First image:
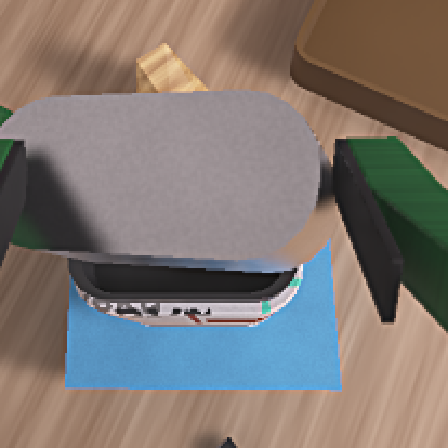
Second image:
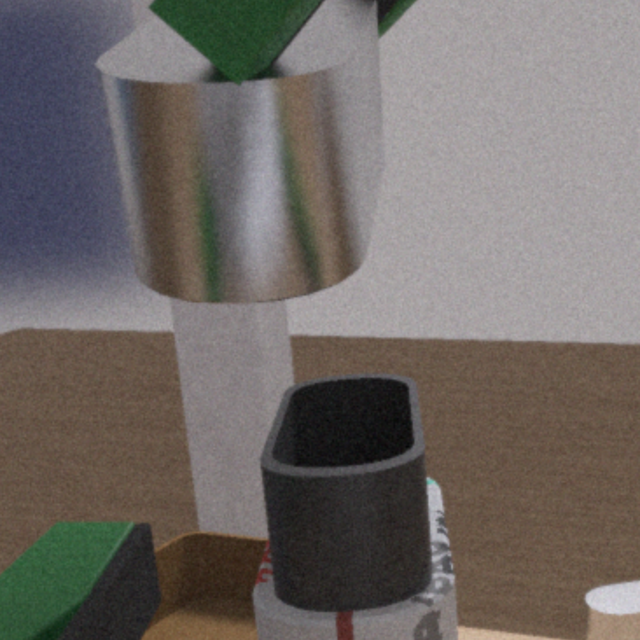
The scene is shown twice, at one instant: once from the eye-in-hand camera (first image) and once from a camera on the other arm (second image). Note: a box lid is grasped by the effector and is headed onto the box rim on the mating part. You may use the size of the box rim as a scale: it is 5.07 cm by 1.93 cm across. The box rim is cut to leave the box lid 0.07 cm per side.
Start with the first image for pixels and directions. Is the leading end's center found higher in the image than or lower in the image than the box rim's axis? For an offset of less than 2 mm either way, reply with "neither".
Higher

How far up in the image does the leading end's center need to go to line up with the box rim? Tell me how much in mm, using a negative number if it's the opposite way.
-7

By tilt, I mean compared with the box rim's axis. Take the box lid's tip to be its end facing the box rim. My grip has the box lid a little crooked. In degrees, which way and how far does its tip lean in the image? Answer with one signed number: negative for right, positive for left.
-15.5°

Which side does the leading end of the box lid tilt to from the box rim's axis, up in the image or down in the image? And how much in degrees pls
Up, 0.9°

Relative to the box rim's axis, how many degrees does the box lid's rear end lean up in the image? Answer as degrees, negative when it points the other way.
-0.9

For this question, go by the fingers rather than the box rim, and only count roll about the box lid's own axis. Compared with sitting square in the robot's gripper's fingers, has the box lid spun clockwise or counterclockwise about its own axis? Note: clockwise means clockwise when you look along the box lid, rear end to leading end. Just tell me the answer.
Clockwise

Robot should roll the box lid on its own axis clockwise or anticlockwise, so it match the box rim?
anticlockwise

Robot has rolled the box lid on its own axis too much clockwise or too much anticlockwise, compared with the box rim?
clockwise

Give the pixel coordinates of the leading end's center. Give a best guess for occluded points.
[182, 196]

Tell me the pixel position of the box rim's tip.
[181, 252]

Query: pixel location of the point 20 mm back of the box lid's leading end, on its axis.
[142, 174]

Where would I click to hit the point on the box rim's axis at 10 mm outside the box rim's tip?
[178, 246]

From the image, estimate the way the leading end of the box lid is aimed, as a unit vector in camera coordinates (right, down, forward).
[0.34, 0.32, 0.88]

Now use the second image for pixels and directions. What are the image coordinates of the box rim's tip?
[347, 416]

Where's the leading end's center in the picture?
[275, 210]

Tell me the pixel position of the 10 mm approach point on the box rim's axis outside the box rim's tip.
[340, 342]

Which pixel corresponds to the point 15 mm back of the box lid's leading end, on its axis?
[261, 89]

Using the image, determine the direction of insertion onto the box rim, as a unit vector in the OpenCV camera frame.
[0.05, 0.96, 0.28]

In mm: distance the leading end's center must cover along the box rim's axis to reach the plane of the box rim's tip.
27 mm

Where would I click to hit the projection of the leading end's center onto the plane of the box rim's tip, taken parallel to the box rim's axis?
[295, 416]

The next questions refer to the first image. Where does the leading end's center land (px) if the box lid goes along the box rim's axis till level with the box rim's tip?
[189, 220]

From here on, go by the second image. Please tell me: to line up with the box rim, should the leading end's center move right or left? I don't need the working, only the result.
Right
